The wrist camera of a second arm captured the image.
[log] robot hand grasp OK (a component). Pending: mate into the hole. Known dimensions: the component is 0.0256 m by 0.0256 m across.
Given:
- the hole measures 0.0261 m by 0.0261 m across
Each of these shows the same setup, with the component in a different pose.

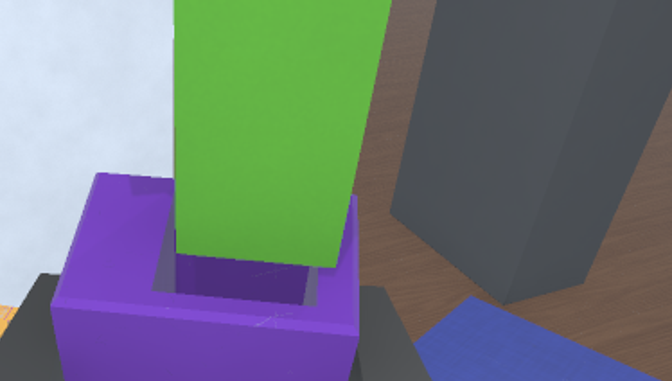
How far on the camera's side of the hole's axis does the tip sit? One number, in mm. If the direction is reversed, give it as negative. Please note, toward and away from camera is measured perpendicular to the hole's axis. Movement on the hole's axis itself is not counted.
-6.6
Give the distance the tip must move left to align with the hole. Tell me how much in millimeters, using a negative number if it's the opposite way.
2.9

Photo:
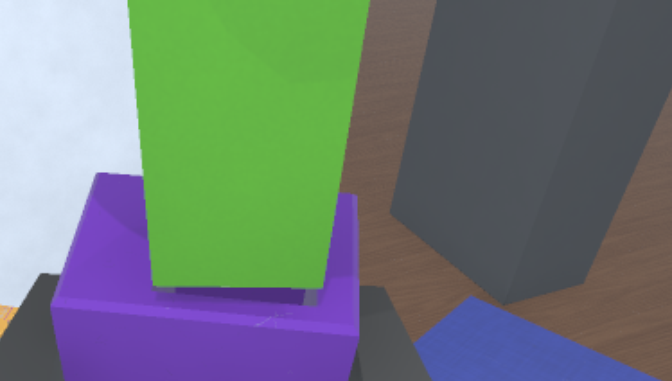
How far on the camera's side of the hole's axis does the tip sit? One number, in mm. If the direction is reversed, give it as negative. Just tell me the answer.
2.0
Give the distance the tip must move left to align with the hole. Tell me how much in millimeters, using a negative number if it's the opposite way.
-0.6

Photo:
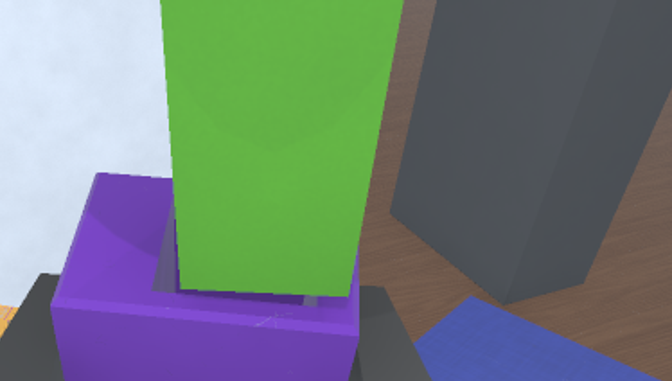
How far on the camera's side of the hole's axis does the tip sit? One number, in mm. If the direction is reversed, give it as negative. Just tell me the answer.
1.2
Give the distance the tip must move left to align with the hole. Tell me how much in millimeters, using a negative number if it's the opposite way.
4.3

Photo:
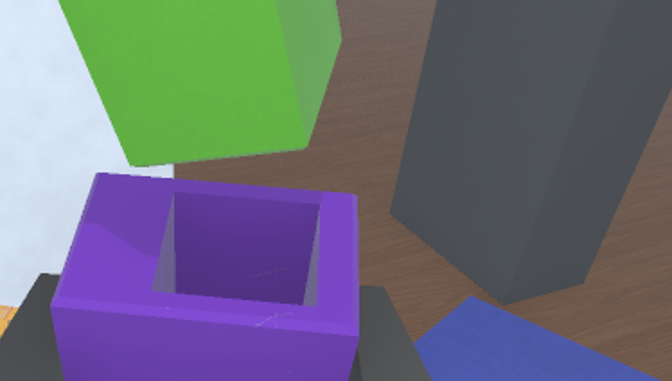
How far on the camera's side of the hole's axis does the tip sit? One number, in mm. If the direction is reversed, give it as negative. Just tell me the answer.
-1.1
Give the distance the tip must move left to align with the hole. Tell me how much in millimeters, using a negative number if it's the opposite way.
-1.6

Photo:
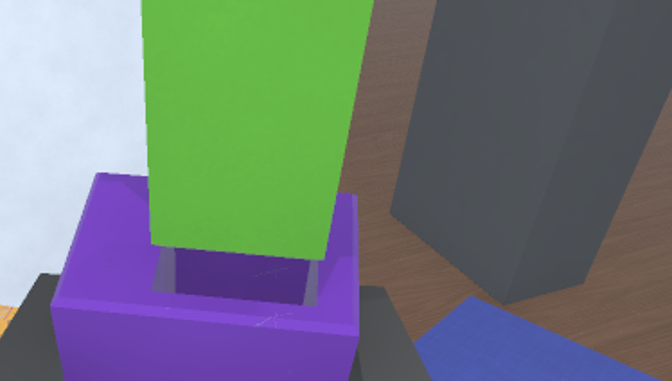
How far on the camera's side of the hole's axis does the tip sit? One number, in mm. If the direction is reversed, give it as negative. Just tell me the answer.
0.0
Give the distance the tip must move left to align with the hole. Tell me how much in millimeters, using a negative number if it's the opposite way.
0.0

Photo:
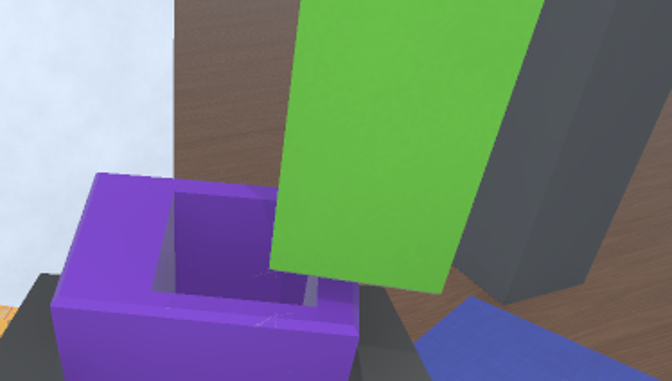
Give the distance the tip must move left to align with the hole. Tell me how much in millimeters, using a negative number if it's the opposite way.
18.8
